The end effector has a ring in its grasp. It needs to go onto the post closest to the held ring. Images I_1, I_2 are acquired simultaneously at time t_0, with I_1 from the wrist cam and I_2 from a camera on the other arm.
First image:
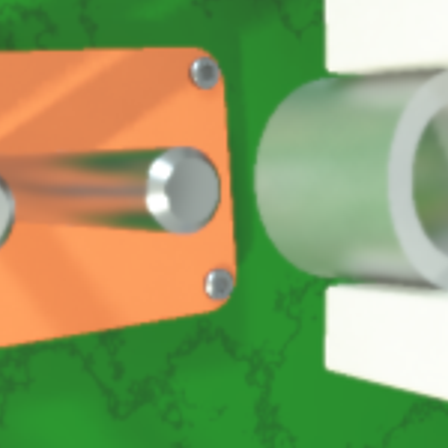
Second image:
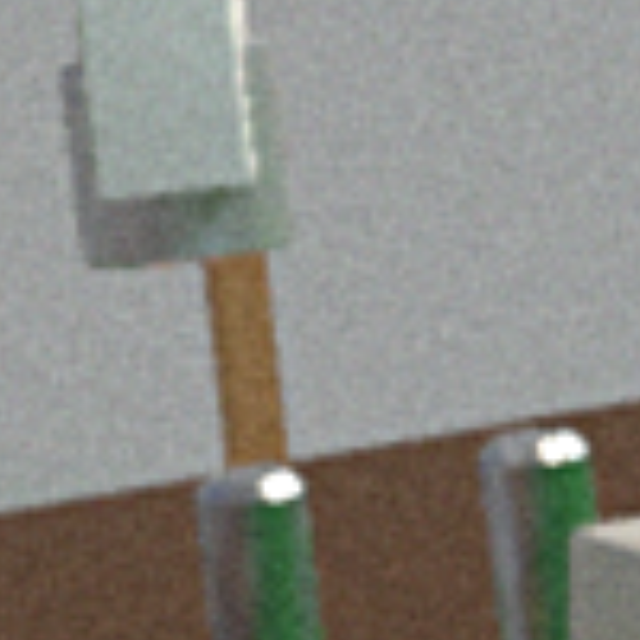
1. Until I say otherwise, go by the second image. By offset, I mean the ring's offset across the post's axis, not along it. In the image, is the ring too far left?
Yes
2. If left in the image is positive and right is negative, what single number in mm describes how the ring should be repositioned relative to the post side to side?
-3 mm
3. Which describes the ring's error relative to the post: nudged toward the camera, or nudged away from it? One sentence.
It's nudged toward the camera.
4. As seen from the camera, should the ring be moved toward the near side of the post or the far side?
far
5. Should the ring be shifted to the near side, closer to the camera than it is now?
No
